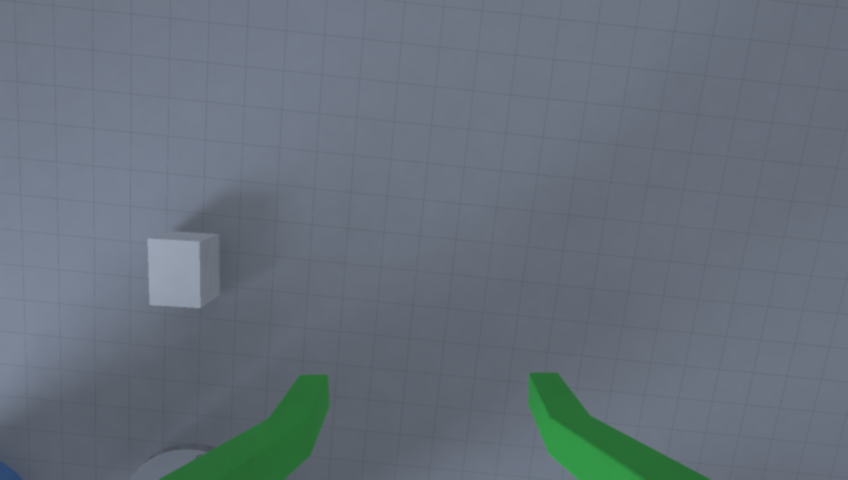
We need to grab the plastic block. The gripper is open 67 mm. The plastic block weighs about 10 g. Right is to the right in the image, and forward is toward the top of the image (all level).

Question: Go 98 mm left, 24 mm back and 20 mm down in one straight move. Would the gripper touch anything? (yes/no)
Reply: no
